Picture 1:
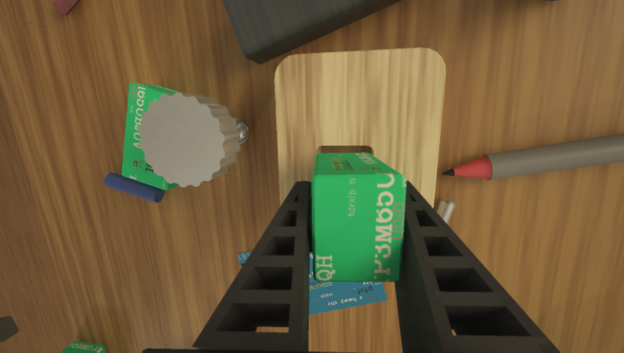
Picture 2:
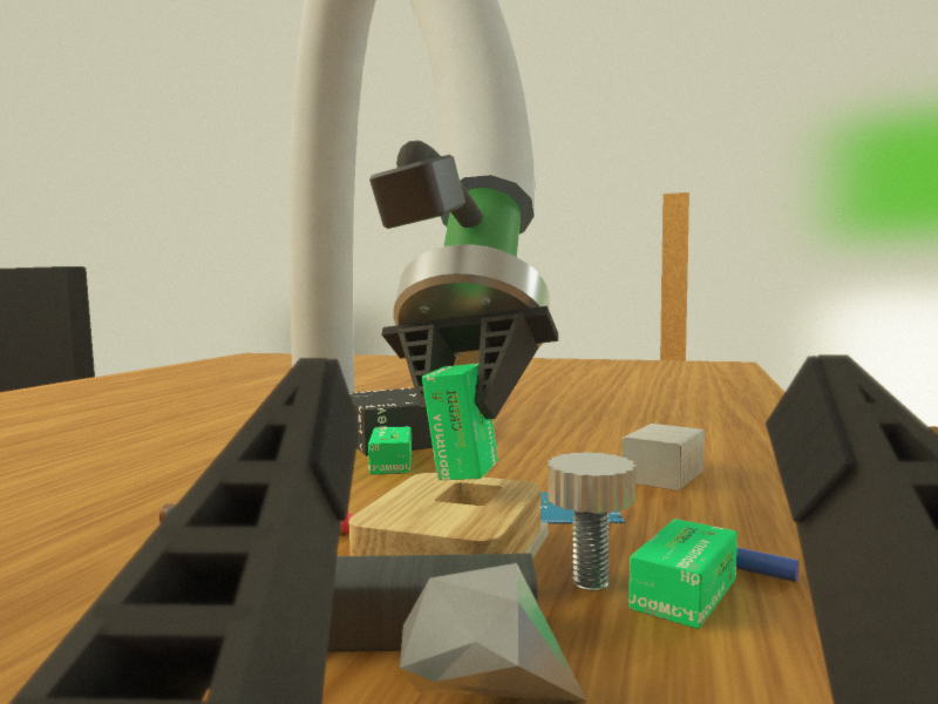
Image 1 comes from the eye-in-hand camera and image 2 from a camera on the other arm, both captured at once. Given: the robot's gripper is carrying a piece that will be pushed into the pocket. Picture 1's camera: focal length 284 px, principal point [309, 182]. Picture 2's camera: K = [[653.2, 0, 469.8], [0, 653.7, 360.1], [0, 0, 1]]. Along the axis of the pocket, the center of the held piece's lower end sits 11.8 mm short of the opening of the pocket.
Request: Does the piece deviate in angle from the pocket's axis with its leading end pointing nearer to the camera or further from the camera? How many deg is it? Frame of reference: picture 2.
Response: 0°
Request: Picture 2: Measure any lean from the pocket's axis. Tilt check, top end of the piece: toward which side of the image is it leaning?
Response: Left
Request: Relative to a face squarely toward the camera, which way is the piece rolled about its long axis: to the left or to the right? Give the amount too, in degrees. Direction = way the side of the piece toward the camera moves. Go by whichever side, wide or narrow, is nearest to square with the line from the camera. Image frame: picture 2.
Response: 22° left
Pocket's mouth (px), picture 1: [344, 180]
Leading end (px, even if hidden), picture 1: [342, 186]
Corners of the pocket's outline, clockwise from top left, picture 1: [315, 145], [374, 145], [371, 213], [316, 211]
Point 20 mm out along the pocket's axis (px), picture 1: [341, 191]
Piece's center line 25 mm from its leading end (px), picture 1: [348, 202]
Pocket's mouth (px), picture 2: [469, 493]
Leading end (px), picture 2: [468, 470]
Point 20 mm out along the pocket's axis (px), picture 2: [468, 455]
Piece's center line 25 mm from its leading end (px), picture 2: [461, 422]
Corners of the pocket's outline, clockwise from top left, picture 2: [432, 501], [456, 482], [504, 486], [484, 506]
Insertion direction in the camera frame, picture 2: [0.02, 0.99, 0.11]
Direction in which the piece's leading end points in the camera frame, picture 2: [0.14, 0.98, 0.11]
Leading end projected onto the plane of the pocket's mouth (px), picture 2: [469, 493]
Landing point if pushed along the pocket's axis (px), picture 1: [344, 179]
